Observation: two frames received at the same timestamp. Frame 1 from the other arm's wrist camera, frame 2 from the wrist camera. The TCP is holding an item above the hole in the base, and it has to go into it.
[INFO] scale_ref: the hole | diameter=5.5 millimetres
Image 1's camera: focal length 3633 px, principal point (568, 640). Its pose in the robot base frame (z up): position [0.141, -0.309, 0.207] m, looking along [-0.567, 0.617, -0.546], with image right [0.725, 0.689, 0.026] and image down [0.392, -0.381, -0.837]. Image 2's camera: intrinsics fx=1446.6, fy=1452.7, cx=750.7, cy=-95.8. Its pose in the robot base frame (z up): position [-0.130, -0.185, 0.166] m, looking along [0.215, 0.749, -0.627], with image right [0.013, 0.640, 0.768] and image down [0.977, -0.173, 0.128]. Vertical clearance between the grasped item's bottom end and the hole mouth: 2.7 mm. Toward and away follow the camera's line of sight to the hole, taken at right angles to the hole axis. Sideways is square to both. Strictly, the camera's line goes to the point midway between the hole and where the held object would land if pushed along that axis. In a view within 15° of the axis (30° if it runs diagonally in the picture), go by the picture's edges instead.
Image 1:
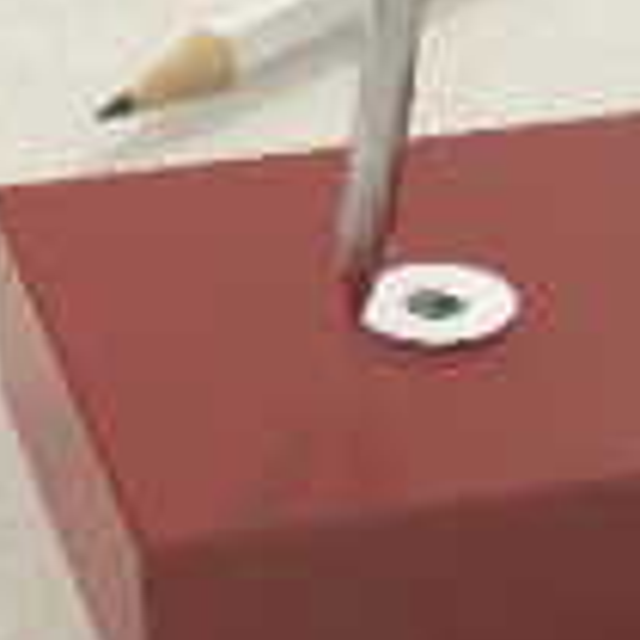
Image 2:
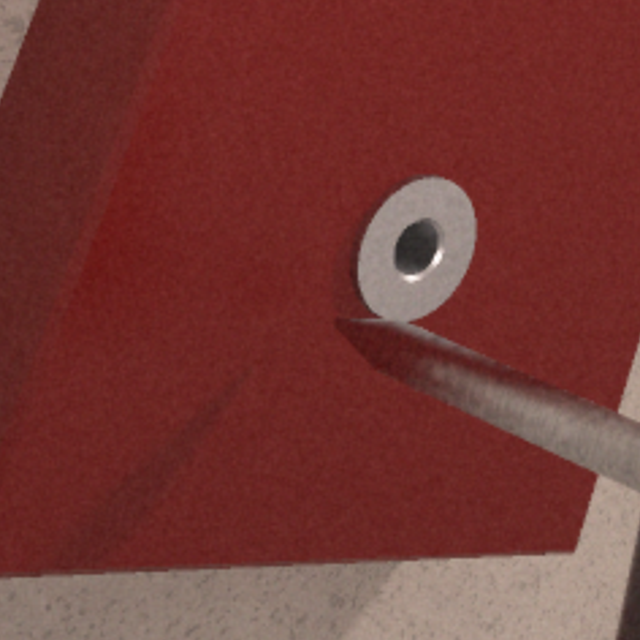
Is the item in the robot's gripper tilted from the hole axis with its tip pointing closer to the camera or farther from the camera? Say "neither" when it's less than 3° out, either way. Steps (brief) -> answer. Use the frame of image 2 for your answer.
If it were straight, the item would be seen about 41° from end-on
It's seen about 48° from end-on
Its tail end leans 48 - 41 = 7° farther from the camera, so its tip points closer to the camera
=> Closer
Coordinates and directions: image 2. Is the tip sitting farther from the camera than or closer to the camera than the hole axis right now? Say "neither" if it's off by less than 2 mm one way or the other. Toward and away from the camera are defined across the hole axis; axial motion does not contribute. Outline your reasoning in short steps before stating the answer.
Image 2: tip at (335, 321), hole at (419, 249)
Image 1: tip at (354, 325), hole at (435, 301)
Let g be the gap along the axis, d the offset away from image 2's camera, and s the offset downward in image 2
s ≈ 9.3 mm
In image 2 it looks -4.1 mm out along the axis: 0.68 g + 0.73 d - 0.03 s = -4.1
In image 1 it looks -7.1 mm across the axis (right is positive): 1.0 d + 0.07 s = -7.1
Solving: g = 2.7 mm, d = -7.8 mm
=> Closer
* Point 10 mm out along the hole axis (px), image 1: (436, 201)
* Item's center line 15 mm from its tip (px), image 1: (375, 166)
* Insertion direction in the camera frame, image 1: [-0.03, 0.84, 0.55]
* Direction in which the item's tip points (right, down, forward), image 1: [-0.15, 0.86, 0.50]
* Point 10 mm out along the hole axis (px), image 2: (484, 278)
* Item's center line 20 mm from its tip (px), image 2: (495, 392)
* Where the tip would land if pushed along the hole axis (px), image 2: (318, 312)
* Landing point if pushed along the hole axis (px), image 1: (354, 353)
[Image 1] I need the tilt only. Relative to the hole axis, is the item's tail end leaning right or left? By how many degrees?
7° right
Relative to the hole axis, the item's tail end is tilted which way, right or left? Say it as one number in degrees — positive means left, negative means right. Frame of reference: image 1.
-7
